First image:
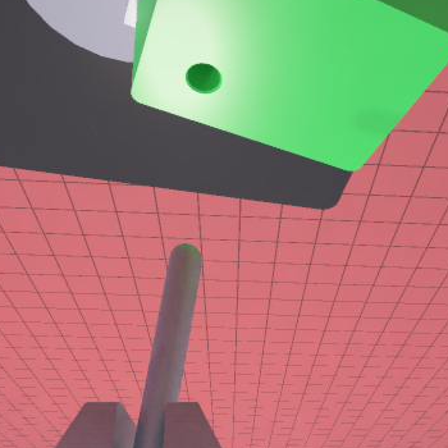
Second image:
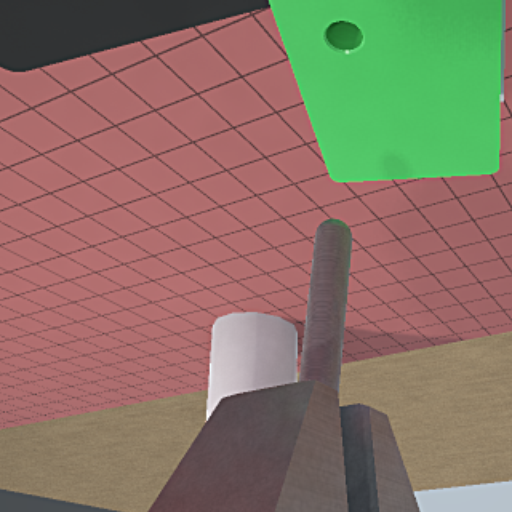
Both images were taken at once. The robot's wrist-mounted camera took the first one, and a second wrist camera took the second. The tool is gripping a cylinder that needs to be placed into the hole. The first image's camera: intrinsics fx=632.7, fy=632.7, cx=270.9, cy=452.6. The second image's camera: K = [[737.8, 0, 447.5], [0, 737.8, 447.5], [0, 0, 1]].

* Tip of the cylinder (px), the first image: x=188, y=246
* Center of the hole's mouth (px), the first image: x=203, y=78
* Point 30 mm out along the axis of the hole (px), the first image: x=200, y=199
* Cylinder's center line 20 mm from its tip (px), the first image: x=171, y=339
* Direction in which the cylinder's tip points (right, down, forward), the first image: [0.12, -0.95, 0.27]
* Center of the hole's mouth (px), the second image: x=344, y=37
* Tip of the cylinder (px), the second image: x=335, y=223
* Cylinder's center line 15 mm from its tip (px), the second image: x=327, y=296
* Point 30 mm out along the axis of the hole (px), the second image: x=342, y=174
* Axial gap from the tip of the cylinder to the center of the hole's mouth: 41 mm
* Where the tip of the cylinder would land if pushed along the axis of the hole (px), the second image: x=339, y=30
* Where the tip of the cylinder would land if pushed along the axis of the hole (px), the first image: x=194, y=78
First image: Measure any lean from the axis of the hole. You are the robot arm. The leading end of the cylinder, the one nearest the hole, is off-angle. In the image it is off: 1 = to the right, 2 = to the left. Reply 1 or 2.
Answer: 1
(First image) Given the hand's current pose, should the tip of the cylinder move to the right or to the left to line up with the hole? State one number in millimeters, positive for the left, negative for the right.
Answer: -2
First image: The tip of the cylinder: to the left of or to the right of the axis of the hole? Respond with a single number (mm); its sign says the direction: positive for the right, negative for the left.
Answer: -2
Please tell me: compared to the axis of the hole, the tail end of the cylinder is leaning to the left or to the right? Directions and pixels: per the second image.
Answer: Left
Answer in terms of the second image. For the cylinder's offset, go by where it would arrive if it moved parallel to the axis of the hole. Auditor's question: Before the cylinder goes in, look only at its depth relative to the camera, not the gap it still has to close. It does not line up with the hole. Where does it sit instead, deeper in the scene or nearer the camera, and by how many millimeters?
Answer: Nearer the camera, 2 mm
